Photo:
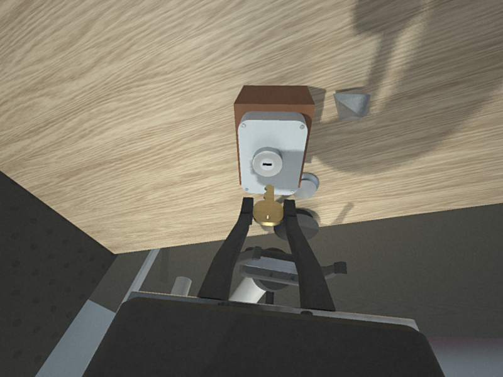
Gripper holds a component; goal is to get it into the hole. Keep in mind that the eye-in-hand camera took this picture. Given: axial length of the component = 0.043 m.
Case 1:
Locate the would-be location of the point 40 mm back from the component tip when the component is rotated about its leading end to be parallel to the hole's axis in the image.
(267, 221)

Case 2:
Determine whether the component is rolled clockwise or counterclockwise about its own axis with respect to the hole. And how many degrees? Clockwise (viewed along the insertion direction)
Unclear from this view: probably between 20° clockwise and 14° counterclockwise. A closer look or another angle would help.

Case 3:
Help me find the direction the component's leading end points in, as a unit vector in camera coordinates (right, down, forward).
[0.10, -0.65, 0.75]

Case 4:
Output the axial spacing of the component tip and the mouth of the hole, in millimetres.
36 mm

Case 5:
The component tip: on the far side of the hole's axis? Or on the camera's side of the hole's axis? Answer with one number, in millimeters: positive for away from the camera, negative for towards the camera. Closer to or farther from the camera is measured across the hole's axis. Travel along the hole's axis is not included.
-2

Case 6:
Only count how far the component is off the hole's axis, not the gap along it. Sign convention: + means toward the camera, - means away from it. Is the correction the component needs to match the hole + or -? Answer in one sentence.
The correction is -.

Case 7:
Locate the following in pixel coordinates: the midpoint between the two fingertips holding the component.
(268, 204)

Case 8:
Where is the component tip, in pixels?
(269, 185)

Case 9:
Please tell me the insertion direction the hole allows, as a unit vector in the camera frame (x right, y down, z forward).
[0.11, -0.65, 0.75]

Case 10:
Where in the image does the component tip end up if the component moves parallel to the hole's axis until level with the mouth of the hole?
(270, 162)

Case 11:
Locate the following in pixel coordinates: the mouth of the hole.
(267, 164)
